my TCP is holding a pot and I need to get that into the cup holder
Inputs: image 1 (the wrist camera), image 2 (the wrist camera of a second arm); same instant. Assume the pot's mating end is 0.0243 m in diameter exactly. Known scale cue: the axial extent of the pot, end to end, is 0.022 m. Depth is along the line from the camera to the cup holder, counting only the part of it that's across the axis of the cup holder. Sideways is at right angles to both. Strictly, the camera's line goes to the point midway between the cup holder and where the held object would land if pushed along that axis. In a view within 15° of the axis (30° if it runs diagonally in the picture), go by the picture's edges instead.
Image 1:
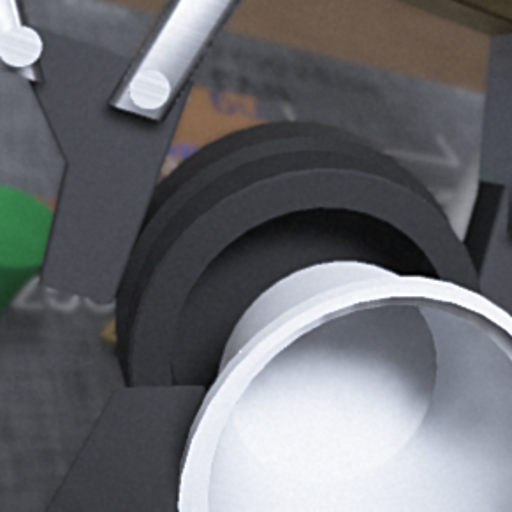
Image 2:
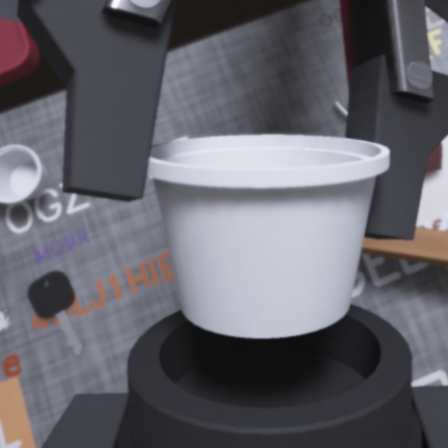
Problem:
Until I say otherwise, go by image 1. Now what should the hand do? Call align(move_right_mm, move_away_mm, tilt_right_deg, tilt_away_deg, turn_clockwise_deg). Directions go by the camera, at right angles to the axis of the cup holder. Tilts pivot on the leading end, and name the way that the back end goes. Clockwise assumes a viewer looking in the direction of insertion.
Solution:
align(-0.4, -0.5, 0, 0, 0)
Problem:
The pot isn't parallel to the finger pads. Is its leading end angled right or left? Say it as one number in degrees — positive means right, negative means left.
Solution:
-14
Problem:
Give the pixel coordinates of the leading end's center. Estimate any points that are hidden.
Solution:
(334,374)
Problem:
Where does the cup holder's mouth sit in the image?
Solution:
(316,347)
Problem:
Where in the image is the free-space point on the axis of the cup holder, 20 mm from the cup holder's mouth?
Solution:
(356,432)
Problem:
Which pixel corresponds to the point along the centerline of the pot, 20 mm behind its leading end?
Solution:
(381,472)
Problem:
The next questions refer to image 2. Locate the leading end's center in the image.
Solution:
(266,299)
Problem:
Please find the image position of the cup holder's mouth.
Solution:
(270,344)
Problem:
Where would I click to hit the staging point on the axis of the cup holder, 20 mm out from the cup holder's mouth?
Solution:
(269,211)
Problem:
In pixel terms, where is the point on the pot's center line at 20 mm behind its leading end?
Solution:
(265,163)
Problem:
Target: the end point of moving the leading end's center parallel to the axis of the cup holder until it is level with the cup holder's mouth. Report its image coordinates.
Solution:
(266,344)
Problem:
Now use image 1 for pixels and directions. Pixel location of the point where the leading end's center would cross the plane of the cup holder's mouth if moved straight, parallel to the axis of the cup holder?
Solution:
(321,348)
